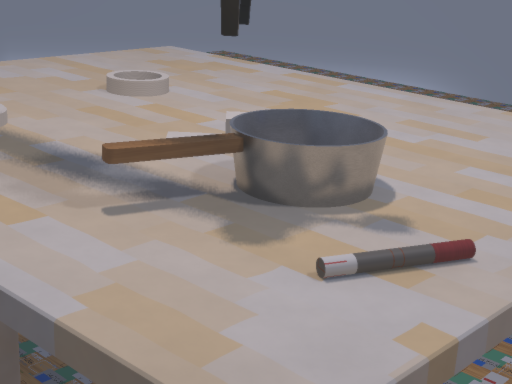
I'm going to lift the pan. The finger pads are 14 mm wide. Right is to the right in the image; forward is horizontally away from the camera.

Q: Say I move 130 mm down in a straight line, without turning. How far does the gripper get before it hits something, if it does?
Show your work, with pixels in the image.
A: Path of the gripper's tip: [236, 29] to [230, 163]
Height above the table: 163 mm to 33 mm
After 100 mm, a finger hits the pan at [233, 122].
Answer: About 100 mm
